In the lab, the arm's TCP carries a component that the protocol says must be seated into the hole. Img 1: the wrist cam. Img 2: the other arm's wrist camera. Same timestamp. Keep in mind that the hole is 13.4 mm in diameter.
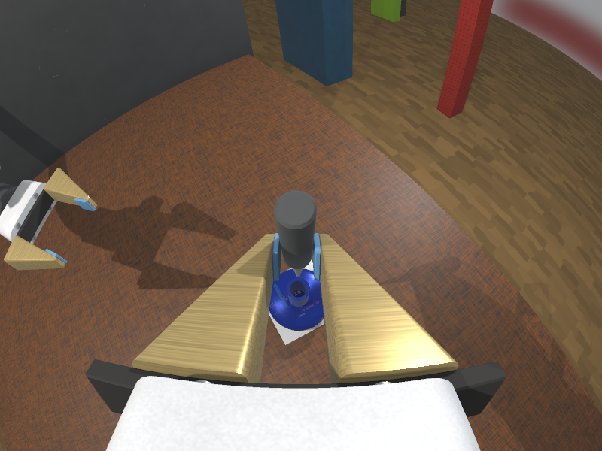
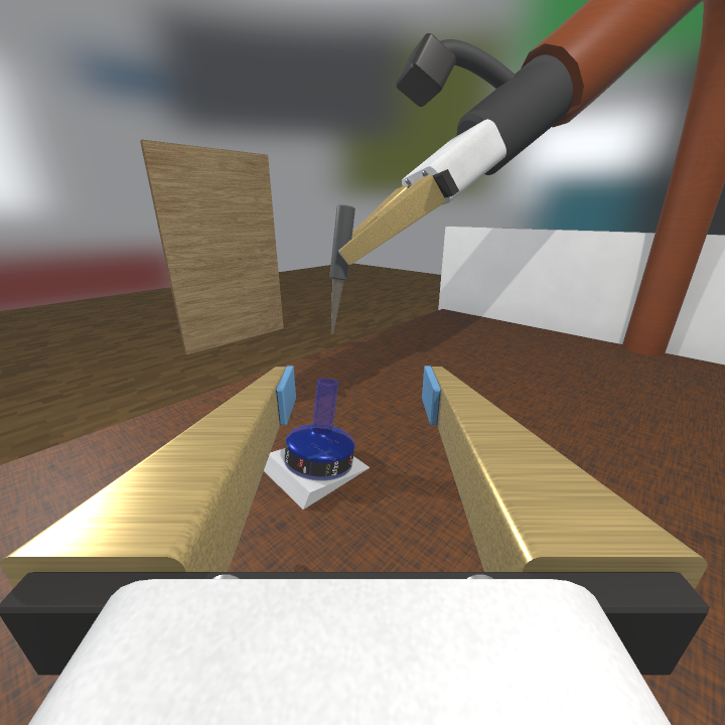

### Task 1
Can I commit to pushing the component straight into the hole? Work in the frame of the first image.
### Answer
Yes. It's lined up and straight, so push it straight in.
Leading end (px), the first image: [298, 276]
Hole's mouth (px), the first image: [298, 288]
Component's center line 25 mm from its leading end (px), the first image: [297, 266]
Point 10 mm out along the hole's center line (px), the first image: [298, 286]
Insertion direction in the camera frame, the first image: [0.00, 0.36, 0.93]
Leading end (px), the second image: [332, 334]
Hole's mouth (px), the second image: [328, 381]
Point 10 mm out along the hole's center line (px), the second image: [329, 370]
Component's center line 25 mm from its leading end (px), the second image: [335, 304]
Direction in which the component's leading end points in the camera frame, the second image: [-0.13, 0.95, 0.28]
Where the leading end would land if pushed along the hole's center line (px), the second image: [326, 381]
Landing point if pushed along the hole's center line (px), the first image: [298, 287]
